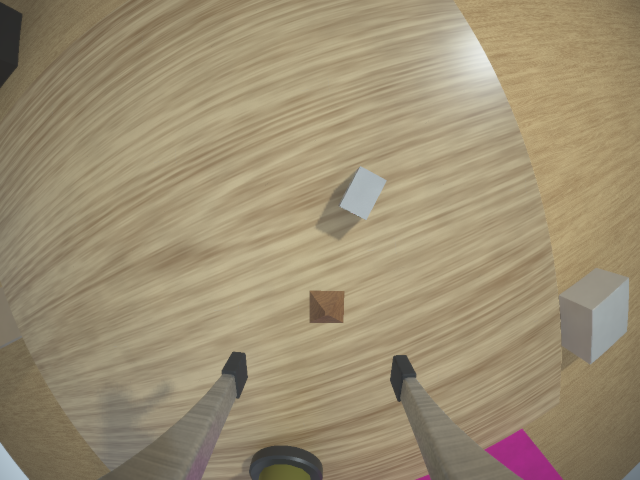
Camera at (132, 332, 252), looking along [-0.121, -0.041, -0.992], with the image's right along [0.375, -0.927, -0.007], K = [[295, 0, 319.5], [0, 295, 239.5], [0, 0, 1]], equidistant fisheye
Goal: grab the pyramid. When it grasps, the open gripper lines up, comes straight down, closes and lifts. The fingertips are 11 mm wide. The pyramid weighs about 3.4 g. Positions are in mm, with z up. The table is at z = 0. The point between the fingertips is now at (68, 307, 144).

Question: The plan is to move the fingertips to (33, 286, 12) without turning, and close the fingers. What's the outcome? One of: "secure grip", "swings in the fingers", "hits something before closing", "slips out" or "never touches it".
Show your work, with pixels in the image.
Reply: Open fingertips: (292, 327) and (362, 328)
Their height above the table: 12 mm
Way in: clear.
Between the pads: nothing. They close 5 mm to the side of it.
Answer: never touches it
